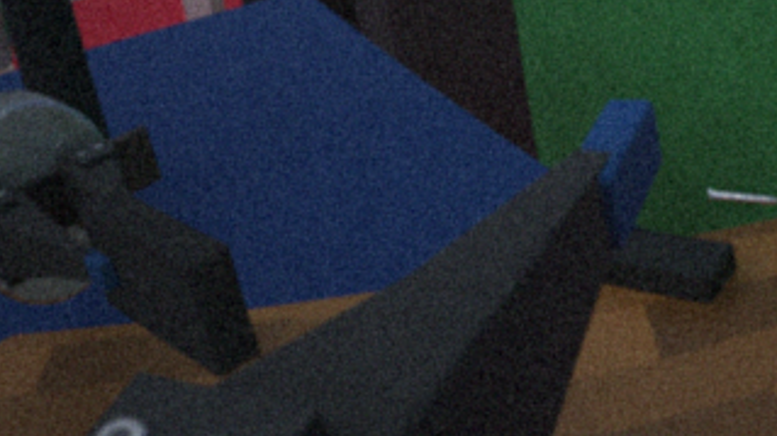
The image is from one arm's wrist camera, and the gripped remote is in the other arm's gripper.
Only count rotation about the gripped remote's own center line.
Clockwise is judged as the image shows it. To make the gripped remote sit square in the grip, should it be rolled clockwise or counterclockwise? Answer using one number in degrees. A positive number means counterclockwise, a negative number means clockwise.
+4.1
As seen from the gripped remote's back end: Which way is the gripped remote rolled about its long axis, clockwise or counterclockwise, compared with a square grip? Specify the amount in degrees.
4.1 deg counterclockwise
